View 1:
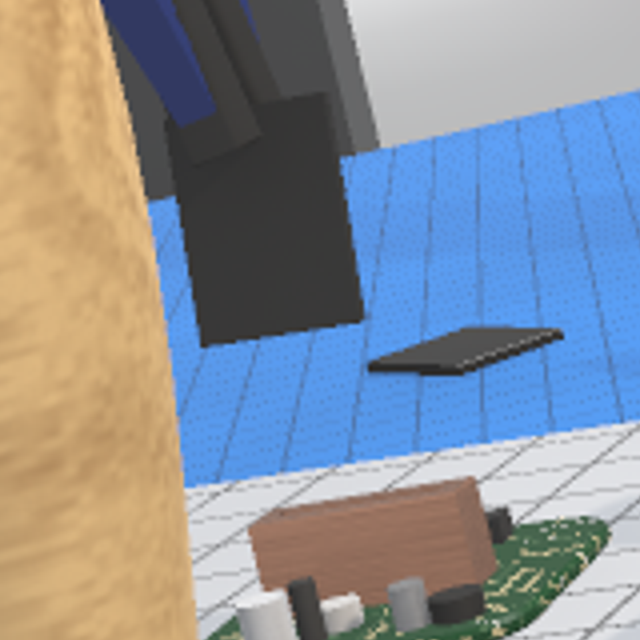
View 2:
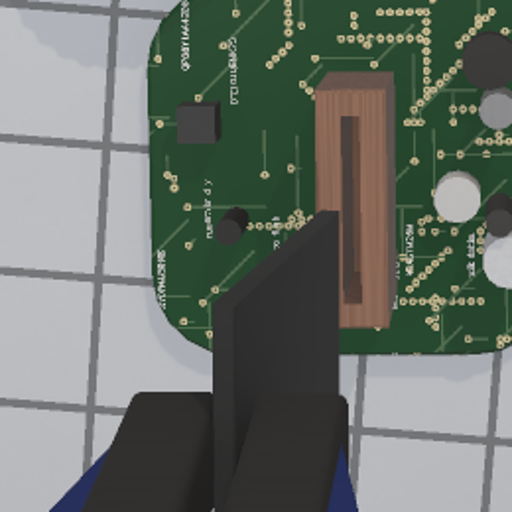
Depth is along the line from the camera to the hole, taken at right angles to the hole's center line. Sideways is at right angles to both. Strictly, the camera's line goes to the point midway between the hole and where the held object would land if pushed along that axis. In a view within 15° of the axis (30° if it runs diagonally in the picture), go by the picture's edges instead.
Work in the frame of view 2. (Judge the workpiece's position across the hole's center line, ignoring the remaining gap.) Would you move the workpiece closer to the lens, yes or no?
Yes

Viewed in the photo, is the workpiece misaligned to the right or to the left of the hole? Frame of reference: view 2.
Right

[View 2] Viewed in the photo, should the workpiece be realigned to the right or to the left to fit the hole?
Left

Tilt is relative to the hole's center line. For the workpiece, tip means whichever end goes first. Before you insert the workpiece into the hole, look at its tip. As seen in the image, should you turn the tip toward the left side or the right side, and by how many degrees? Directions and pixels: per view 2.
The left side, 9 degrees

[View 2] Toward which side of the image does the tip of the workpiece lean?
Right
